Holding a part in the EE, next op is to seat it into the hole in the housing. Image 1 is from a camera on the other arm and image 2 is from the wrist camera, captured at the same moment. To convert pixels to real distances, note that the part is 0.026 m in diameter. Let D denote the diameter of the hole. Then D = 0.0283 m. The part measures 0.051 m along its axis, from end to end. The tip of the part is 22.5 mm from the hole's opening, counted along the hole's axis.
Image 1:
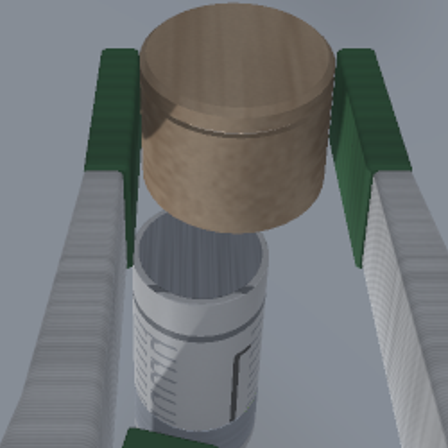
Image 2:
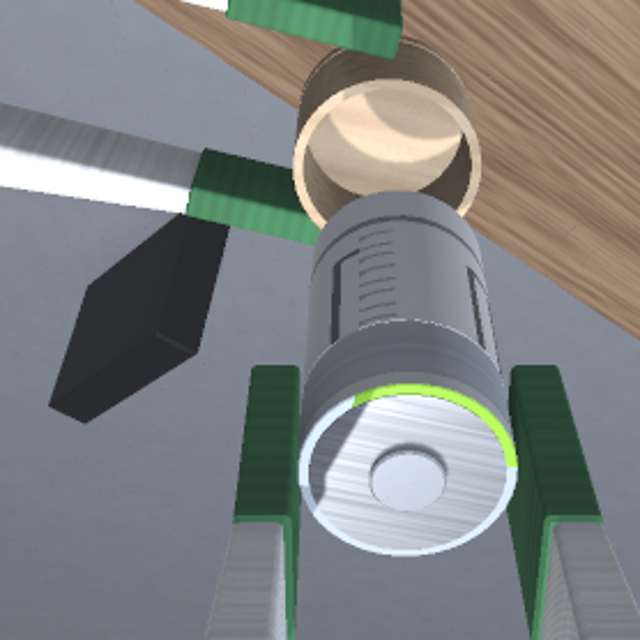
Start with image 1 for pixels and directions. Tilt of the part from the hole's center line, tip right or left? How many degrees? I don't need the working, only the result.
1.0° right
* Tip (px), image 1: (200, 249)
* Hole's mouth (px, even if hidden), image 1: (233, 166)
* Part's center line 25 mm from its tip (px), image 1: (197, 337)
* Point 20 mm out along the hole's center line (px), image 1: (230, 248)
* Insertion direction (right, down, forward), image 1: [0.00, -0.86, -0.51]
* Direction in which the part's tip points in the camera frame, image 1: [0.02, -0.86, -0.51]
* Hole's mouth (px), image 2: (387, 169)
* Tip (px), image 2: (396, 265)
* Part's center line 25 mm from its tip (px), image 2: (400, 356)
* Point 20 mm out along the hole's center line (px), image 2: (390, 223)
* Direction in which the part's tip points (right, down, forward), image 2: [0.01, -0.51, 0.86]
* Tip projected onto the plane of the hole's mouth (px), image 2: (391, 201)
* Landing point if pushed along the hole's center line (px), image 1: (201, 158)
